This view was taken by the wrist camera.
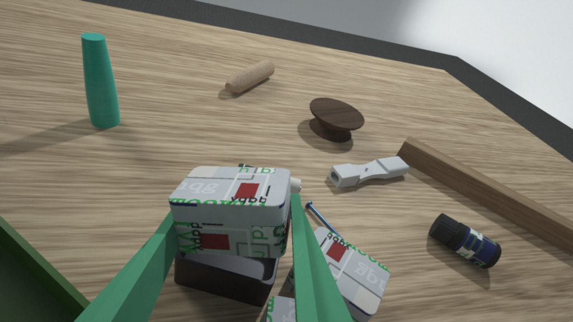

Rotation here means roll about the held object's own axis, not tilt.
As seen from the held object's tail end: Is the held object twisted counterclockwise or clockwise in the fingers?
clockwise
